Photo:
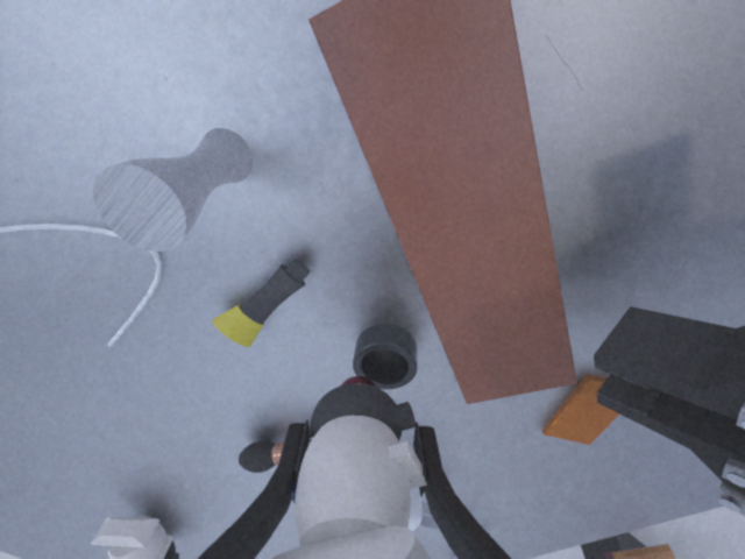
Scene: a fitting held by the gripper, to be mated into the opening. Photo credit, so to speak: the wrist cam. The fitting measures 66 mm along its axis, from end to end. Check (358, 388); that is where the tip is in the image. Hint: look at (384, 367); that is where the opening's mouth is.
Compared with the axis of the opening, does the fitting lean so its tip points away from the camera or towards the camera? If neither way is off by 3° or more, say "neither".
Away
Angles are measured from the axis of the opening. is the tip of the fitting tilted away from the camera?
yes
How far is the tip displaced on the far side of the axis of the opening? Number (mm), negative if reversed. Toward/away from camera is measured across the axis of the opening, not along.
1.1
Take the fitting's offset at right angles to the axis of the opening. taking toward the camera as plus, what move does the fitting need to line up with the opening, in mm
+1.1 mm
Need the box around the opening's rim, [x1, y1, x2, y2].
[361, 350, 408, 384]
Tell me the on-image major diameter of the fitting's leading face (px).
35
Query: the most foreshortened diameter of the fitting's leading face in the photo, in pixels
25
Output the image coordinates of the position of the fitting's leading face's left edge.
(341, 387)
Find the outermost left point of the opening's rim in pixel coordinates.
(361, 365)
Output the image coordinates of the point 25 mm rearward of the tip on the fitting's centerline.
(355, 444)
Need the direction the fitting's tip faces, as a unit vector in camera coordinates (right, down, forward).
[0.00, -0.50, 0.86]
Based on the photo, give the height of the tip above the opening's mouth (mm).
11.5
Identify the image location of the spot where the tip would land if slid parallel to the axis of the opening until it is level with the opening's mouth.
(361, 367)
